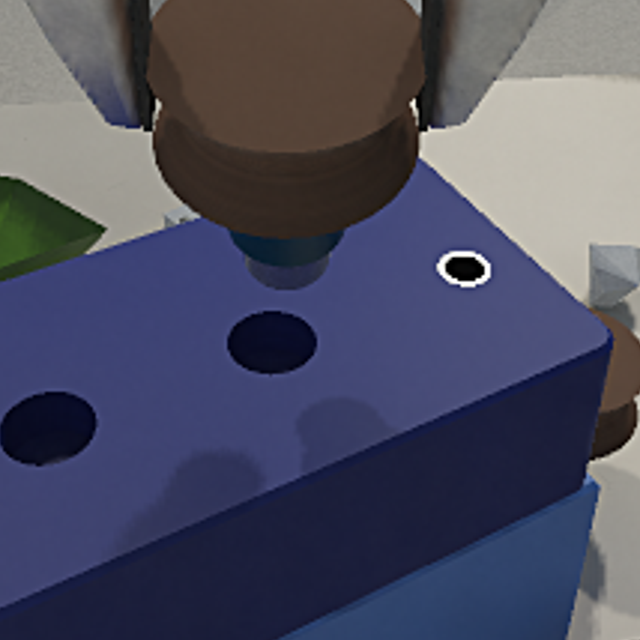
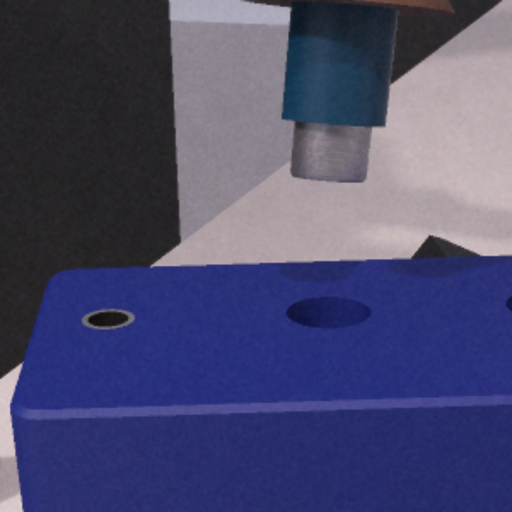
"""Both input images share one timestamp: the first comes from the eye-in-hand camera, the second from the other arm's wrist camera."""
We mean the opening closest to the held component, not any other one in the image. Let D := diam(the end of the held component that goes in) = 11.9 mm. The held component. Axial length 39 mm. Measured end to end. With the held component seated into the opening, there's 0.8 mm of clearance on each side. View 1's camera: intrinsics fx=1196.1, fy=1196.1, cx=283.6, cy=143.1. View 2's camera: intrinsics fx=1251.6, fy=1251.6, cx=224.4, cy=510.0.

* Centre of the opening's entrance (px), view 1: [272, 341]
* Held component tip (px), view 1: [286, 257]
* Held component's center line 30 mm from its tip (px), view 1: [286, 104]
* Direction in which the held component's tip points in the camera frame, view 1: [0.00, 0.68, 0.73]
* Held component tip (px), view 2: [327, 178]
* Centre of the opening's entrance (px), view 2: [328, 312]
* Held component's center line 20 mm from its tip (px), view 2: [341, 41]
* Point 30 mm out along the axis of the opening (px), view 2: [331, 120]
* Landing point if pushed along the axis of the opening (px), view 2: [326, 301]
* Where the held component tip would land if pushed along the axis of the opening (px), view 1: [286, 361]
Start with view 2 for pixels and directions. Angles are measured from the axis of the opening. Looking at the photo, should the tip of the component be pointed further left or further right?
It should be pointed further right.
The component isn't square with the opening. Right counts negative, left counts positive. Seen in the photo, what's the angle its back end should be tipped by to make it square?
5°
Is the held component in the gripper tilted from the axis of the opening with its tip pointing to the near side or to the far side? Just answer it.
Near side
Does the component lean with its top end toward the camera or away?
away
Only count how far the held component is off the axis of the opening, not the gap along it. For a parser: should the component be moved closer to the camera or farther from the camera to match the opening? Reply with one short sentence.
It should be moved closer to the camera.
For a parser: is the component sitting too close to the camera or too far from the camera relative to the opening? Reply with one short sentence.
It is too far from the camera.
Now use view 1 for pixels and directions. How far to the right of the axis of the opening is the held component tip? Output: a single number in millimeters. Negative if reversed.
2.2
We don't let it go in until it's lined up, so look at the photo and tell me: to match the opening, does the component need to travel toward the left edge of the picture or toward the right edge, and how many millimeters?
Toward the left edge, 2.2 mm
